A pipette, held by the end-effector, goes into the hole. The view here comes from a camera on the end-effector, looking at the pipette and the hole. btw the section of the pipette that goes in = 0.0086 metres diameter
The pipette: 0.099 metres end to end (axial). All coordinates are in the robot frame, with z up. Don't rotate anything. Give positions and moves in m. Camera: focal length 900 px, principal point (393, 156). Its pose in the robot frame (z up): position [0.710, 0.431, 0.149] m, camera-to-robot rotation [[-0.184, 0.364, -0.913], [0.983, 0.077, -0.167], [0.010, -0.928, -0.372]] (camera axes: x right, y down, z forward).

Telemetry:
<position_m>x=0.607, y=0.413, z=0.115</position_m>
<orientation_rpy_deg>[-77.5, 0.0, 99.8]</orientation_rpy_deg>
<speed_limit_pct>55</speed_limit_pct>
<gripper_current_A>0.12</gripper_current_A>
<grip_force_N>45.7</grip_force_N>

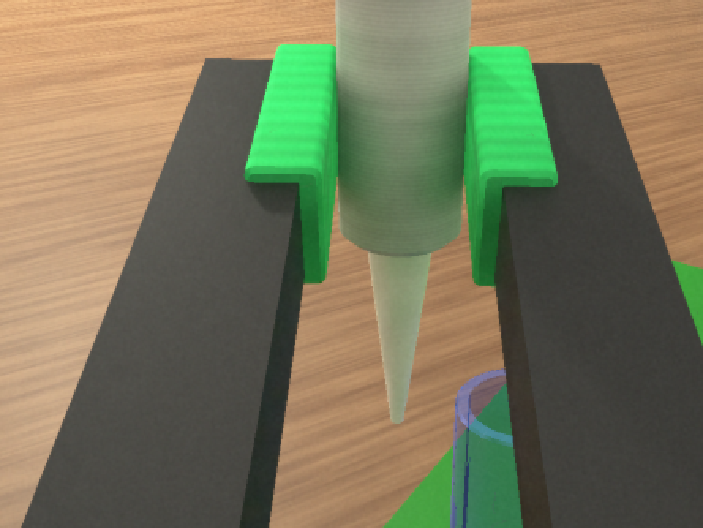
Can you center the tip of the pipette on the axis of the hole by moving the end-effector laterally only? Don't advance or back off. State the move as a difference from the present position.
x=-0.009, y=0.016, z=0.000
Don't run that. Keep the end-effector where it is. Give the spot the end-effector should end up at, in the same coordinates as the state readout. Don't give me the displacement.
x=0.607, y=0.413, z=0.115
